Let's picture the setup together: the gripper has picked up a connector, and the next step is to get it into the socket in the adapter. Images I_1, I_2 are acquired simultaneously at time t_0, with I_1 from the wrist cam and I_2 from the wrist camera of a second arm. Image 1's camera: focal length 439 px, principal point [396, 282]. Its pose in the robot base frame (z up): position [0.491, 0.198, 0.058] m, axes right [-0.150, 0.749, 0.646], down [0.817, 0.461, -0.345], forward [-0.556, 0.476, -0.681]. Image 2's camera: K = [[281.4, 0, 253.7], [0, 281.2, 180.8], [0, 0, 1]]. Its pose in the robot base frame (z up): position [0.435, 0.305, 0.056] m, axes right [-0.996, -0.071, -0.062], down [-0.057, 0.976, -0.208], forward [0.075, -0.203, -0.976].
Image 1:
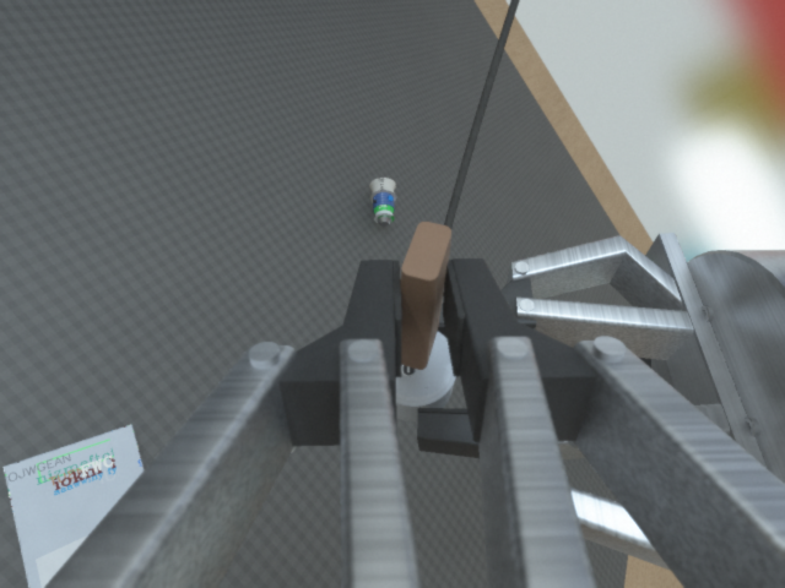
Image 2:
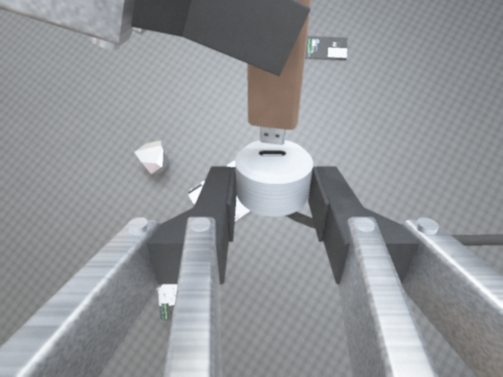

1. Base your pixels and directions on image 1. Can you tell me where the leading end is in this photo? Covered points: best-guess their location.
[418, 354]
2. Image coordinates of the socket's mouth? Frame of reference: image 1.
[408, 361]
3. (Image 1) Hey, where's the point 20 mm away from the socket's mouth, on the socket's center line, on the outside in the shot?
[410, 329]
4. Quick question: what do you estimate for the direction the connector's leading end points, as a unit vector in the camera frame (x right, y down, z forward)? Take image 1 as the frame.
[0.00, 0.57, 0.82]
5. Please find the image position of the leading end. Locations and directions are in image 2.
[272, 142]
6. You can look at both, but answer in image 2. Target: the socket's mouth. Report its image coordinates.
[272, 153]
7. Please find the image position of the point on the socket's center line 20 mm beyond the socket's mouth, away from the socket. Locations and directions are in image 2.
[275, 97]
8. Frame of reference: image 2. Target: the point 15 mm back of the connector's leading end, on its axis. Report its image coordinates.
[274, 98]
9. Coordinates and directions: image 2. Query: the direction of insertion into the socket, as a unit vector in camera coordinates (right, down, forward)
[0.00, 0.80, 0.61]
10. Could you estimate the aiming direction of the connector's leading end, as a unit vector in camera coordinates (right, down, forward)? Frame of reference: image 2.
[0.00, 0.80, 0.60]
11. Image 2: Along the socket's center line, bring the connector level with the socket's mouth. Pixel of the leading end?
[271, 157]
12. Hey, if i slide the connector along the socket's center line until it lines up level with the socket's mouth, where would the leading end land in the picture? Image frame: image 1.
[417, 362]
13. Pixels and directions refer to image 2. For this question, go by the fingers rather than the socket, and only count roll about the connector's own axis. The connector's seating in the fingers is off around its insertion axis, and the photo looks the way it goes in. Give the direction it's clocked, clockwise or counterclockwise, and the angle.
clockwise, 19°
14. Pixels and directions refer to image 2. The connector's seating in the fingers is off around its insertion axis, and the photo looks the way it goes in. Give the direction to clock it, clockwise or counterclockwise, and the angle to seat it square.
counterclockwise, 19°
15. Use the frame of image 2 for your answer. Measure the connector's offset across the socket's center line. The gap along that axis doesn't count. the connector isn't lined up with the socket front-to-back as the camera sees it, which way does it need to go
back, away from the camera
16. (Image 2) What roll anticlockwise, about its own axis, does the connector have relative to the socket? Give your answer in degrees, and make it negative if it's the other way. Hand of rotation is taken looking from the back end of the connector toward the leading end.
-14
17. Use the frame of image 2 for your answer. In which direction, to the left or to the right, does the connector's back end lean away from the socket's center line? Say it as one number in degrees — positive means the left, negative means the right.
0
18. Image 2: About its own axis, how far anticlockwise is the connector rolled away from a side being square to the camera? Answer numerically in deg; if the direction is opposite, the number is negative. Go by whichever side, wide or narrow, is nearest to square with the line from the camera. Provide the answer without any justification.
-10
